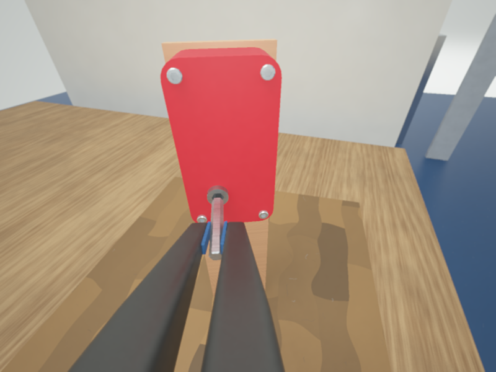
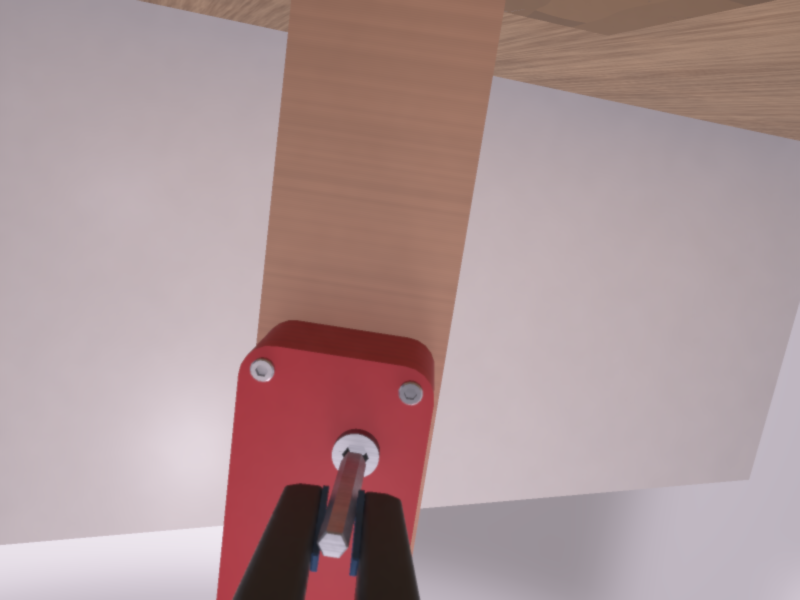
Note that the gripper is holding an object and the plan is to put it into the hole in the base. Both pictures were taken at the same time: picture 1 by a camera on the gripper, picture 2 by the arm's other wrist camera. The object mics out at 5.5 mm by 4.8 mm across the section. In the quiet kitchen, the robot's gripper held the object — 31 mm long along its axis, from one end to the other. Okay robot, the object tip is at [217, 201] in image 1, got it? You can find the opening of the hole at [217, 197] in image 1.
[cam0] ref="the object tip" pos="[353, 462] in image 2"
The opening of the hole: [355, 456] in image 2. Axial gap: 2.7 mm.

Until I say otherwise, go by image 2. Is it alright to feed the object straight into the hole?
Yes. It's lined up and straight, so guide it straight in.
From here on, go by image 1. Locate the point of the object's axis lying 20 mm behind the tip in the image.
[216, 233]
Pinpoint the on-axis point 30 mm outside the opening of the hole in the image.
[216, 247]
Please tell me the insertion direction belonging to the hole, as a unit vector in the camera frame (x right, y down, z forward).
[-0.09, -0.59, 0.80]
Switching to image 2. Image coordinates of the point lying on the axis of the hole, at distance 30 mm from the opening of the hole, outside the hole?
[334, 531]
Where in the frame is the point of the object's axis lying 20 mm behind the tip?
[341, 510]
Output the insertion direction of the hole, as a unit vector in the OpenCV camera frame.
[0.05, -0.21, 0.98]
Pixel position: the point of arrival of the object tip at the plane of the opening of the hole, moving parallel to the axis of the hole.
[355, 456]
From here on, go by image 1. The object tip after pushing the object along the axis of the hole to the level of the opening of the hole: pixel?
[217, 197]
